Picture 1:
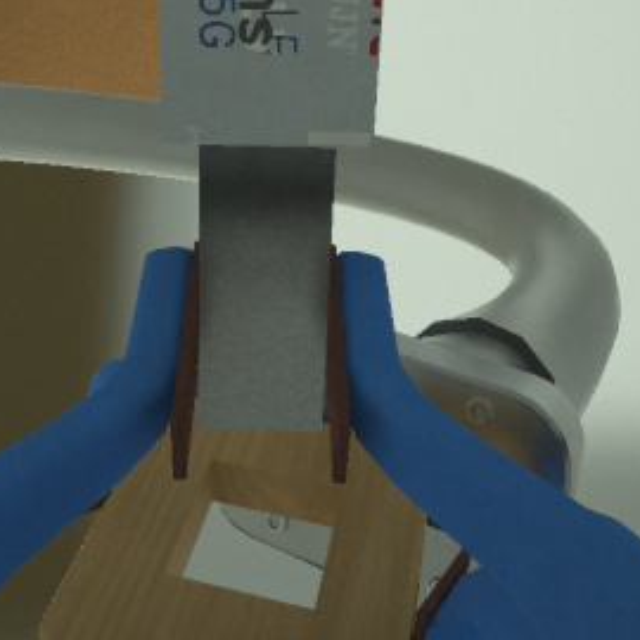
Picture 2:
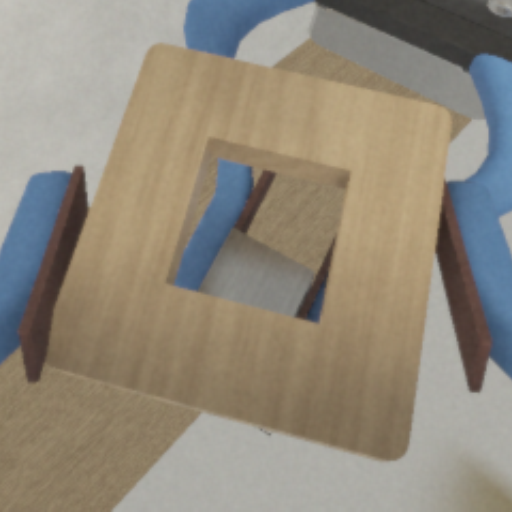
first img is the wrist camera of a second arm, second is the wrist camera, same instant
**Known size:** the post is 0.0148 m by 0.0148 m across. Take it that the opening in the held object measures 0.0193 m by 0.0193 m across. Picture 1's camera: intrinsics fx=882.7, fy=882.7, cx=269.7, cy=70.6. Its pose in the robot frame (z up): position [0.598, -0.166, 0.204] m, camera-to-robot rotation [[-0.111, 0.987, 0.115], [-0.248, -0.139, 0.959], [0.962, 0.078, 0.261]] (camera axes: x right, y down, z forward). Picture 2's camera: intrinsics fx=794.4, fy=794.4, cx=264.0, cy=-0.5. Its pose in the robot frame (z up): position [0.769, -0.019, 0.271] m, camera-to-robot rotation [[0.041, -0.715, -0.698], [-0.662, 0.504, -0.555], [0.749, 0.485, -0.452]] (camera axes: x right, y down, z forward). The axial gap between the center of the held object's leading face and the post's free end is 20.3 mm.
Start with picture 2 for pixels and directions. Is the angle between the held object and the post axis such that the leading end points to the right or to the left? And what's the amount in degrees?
0°
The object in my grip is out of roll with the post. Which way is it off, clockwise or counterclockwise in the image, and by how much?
Counterclockwise, by 14°.
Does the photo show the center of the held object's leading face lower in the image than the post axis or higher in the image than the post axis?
higher
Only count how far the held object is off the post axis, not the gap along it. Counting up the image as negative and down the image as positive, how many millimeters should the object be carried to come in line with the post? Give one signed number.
+2.2 mm
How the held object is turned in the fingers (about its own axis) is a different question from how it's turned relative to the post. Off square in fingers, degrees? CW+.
+13°
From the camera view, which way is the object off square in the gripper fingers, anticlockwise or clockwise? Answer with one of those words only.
clockwise
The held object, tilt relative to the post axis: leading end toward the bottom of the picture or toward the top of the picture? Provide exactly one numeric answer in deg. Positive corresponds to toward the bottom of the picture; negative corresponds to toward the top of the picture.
-2
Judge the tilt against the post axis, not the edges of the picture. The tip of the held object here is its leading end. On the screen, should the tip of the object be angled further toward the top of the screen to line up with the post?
No
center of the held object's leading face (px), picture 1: [258, 527]
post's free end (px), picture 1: [261, 389]
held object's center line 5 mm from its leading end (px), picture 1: [258, 555]
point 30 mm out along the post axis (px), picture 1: [257, 566]
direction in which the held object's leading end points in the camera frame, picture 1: [0.01, -0.94, -0.35]
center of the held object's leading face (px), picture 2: [261, 240]
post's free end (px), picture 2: [251, 292]
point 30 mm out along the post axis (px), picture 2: [252, 236]
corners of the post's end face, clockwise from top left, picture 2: [232, 227], [315, 271], [271, 362], [185, 312]
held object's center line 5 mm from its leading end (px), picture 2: [261, 231]
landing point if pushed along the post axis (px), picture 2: [259, 277]
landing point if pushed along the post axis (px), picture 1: [261, 402]
